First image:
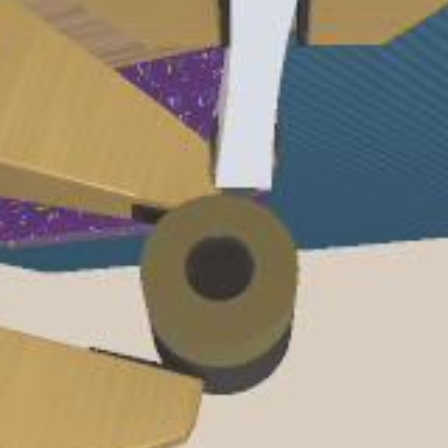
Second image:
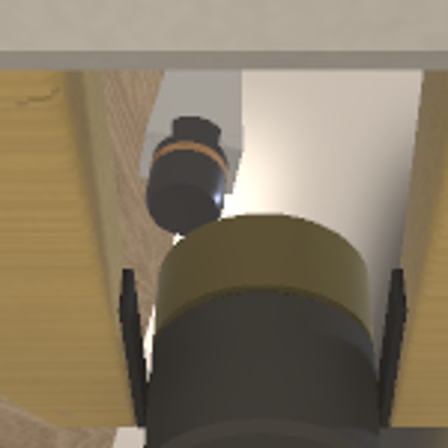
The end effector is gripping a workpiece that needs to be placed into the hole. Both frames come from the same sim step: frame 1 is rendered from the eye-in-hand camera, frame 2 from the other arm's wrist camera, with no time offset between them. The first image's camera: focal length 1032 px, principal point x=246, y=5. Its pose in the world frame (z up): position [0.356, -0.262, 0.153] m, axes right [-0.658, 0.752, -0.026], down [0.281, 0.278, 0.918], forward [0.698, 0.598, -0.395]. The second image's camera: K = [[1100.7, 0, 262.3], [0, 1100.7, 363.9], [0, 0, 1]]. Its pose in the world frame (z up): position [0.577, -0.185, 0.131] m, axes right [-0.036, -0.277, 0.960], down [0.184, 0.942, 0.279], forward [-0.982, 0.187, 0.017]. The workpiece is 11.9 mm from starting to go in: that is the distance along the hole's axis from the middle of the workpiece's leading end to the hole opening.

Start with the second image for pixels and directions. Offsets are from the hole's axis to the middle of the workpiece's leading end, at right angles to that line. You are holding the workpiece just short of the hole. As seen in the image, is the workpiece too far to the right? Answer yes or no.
No
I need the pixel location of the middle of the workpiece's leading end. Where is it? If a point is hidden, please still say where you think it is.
x=183, y=210
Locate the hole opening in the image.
x=263, y=287
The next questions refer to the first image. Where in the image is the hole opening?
x=219, y=266
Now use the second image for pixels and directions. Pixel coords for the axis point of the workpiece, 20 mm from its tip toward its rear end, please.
x=199, y=97
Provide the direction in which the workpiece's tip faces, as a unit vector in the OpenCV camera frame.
[-0.05, 0.77, -0.64]
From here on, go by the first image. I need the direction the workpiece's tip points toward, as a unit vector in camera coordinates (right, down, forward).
[-0.05, 0.53, 0.85]
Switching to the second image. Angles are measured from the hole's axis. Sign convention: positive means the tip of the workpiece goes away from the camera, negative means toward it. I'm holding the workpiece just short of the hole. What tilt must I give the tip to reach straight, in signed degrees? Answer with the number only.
3
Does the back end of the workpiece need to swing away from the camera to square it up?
No
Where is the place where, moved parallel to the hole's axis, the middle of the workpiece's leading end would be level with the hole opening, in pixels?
x=177, y=294
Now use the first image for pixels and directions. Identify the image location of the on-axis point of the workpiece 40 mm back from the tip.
x=258, y=9
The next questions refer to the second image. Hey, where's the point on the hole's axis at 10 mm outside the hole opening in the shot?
x=263, y=216
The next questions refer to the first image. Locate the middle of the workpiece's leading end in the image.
x=240, y=170
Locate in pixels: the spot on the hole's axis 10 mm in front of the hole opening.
x=218, y=237
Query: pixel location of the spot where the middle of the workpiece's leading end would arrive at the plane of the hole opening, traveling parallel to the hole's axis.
x=240, y=209
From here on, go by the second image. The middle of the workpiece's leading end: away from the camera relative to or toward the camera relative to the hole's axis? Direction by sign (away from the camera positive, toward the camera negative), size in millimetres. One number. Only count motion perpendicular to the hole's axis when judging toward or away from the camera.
2
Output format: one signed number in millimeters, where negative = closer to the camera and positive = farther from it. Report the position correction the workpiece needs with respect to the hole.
-2
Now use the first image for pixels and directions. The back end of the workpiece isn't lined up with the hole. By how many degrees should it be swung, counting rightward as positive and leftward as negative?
-2°
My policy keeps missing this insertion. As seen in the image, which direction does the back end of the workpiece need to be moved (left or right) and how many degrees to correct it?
Left, 2 degrees
